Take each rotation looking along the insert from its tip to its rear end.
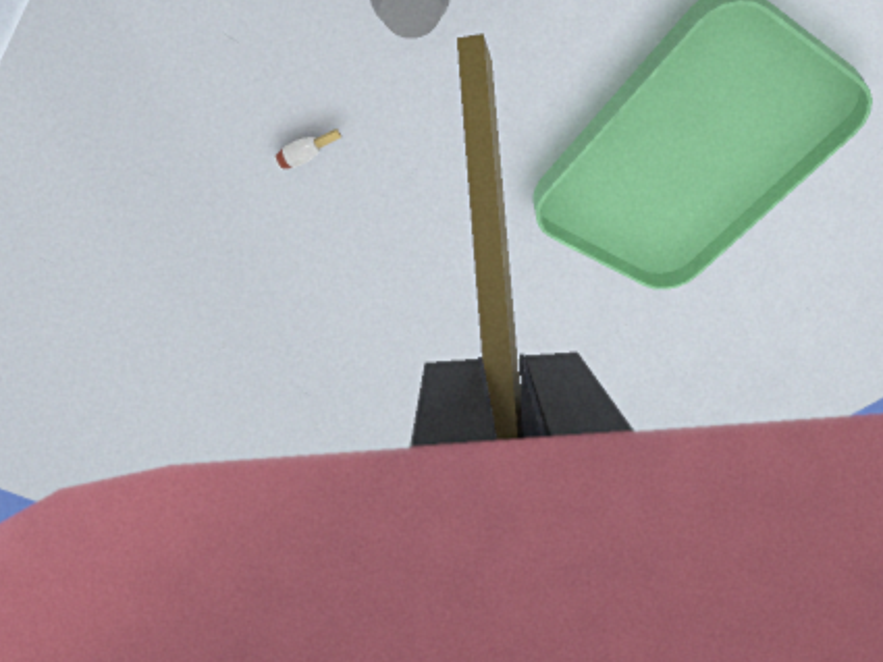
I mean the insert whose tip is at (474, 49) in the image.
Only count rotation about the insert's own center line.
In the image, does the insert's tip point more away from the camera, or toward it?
away
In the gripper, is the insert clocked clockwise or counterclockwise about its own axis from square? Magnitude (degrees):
clockwise, 11 deg
